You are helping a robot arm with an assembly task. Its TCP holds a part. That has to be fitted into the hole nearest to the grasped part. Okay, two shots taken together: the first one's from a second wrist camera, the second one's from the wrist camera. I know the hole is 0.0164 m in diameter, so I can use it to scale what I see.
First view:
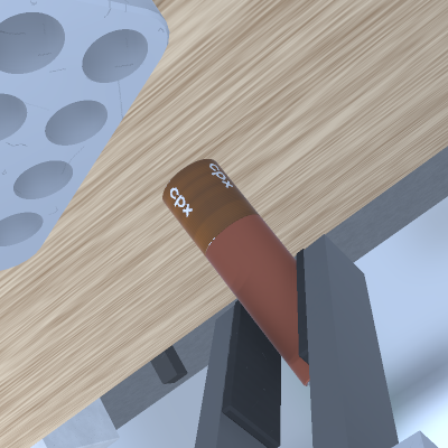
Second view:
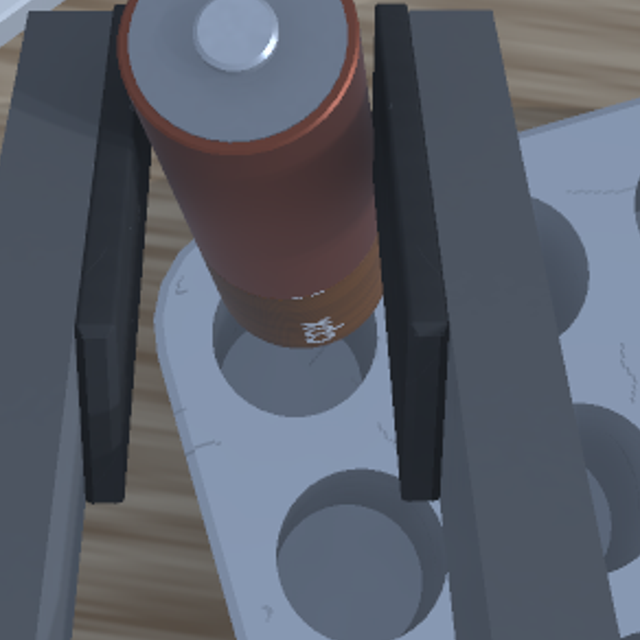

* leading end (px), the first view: [189, 181]
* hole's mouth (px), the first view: [115, 57]
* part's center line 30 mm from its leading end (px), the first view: [273, 287]
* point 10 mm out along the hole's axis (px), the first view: [135, 88]
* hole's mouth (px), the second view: [294, 333]
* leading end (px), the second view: [302, 263]
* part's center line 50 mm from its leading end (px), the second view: [237, 37]
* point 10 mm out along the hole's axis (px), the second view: [296, 314]
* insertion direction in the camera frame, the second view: [-0.01, 0.34, 0.94]
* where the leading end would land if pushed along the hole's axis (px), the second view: [295, 346]
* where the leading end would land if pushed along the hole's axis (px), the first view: [112, 55]
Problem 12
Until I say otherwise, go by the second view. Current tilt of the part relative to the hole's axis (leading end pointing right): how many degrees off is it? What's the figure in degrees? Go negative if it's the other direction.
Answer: 5
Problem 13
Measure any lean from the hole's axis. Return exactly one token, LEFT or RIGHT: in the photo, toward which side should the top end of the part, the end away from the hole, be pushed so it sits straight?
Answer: RIGHT
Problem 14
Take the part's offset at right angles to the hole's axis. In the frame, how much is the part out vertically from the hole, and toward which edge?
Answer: 1.2 mm, toward the bottom edge
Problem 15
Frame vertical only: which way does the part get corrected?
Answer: Toward the top
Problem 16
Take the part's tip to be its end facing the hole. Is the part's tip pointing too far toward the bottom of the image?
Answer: Yes
